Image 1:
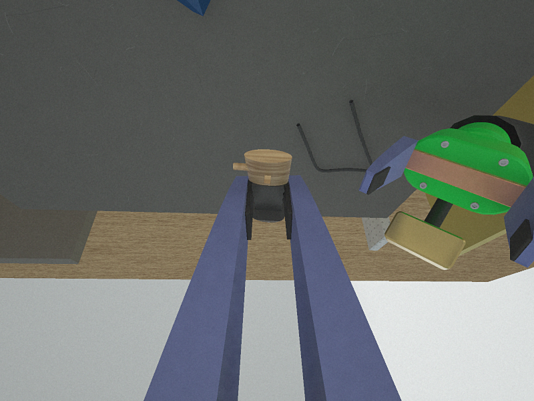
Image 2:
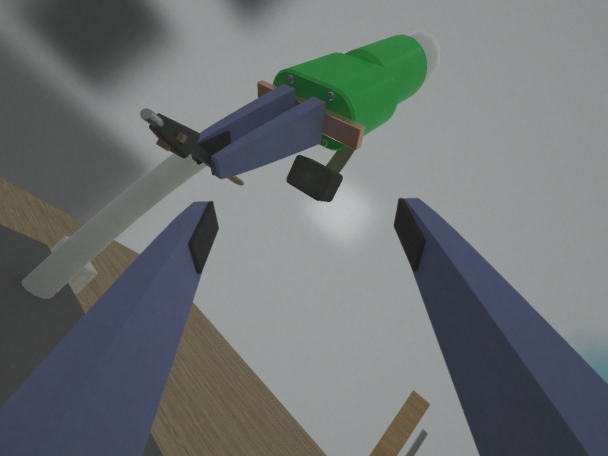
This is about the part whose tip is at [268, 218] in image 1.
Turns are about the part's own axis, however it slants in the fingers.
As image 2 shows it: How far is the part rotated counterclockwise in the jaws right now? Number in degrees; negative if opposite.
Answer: 5
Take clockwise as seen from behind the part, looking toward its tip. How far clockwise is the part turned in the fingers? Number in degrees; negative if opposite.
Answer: 5
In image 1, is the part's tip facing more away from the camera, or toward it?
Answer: away
